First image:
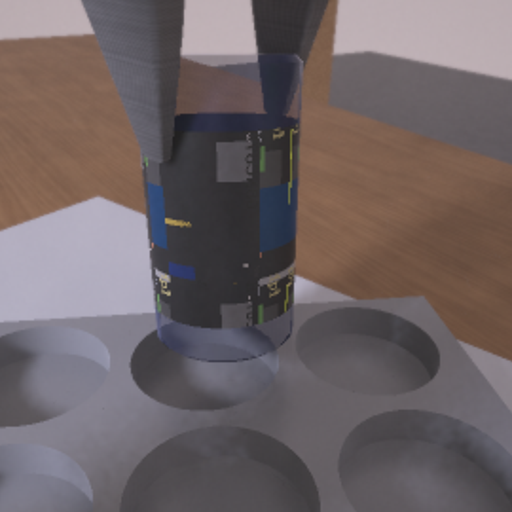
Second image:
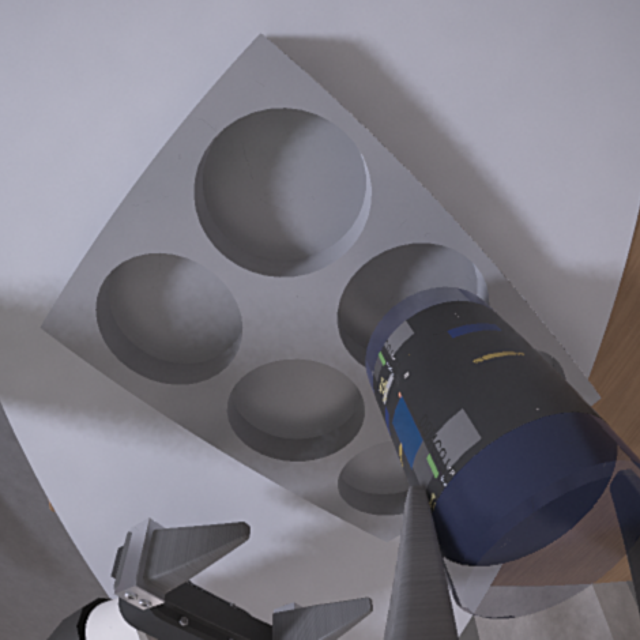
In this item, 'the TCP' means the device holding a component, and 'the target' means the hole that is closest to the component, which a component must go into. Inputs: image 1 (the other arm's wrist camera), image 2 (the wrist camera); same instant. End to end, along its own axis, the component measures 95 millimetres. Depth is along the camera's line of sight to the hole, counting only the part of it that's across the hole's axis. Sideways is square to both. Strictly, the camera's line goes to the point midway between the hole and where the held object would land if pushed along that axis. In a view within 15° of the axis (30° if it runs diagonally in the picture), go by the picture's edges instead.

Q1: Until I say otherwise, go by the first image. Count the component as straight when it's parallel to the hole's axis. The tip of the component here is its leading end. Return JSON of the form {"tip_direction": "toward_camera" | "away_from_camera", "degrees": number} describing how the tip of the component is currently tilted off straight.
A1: {"tip_direction": "toward_camera", "degrees": 8}
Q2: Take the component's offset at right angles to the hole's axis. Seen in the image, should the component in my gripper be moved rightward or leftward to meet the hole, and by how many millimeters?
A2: Leftward, 8 mm
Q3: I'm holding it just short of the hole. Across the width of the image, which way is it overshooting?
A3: To the right.
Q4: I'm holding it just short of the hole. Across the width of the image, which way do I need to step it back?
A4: To the left.
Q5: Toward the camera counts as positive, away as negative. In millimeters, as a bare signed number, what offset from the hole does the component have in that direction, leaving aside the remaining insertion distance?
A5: 1
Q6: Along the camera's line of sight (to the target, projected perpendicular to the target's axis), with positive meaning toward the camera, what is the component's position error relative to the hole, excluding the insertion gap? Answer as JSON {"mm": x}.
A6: {"mm": 1}
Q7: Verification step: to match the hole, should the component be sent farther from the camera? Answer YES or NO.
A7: YES
